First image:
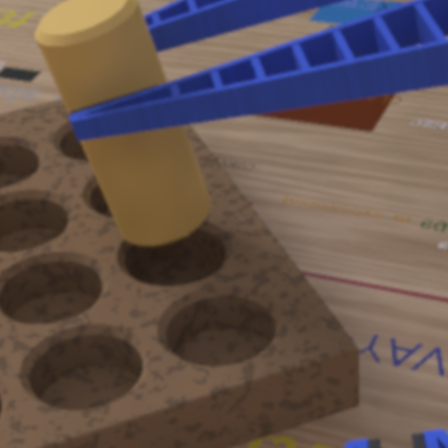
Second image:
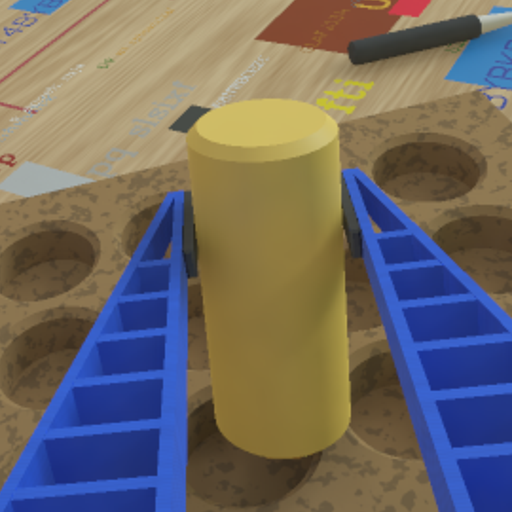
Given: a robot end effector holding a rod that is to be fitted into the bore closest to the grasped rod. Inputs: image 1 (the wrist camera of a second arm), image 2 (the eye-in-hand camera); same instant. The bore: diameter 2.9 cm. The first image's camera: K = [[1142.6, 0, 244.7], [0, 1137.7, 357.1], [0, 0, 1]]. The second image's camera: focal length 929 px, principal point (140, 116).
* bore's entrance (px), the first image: (174, 250)
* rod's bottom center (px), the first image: (167, 221)
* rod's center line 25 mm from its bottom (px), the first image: (138, 147)
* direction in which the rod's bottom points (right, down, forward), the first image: [0.28, 0.73, 0.63]
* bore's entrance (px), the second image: (243, 438)
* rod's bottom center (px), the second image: (282, 419)
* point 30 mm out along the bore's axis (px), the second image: (226, 336)
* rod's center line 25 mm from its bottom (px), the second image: (274, 314)
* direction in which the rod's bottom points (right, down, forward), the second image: [0.11, 0.93, 0.35]
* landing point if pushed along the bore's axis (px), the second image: (284, 433)
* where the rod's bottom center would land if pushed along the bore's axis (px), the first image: (169, 234)
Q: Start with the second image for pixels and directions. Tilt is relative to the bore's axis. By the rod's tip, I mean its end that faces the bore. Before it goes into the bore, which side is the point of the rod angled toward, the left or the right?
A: It's angled toward the left.
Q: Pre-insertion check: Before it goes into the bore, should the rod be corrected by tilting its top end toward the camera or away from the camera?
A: Its top end should be tilted 12° toward the camera.
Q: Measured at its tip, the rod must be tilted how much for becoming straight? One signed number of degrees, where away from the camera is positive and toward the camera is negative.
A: +12°
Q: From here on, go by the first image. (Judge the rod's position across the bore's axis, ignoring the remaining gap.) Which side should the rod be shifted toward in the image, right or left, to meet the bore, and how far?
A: Right, 0.9 mm
